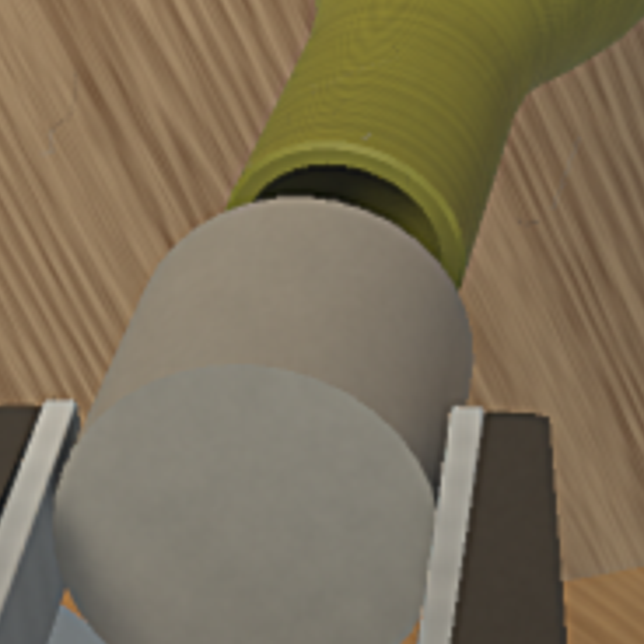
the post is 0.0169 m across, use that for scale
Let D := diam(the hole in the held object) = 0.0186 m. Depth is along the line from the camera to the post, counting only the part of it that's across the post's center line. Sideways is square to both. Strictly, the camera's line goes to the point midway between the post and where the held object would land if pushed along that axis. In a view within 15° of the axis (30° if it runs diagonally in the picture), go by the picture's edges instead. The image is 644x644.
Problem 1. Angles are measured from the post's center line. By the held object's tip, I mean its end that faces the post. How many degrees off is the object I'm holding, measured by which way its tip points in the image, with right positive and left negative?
-3°
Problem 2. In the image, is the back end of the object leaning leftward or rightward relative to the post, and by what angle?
Rightward, 3°
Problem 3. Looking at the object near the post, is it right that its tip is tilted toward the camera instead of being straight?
No
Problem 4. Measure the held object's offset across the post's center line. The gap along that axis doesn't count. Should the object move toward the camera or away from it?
toward
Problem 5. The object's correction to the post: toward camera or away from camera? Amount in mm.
Toward camera, 0.8 mm.
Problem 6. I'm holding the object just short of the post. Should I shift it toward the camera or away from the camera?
I should shift it toward the camera.
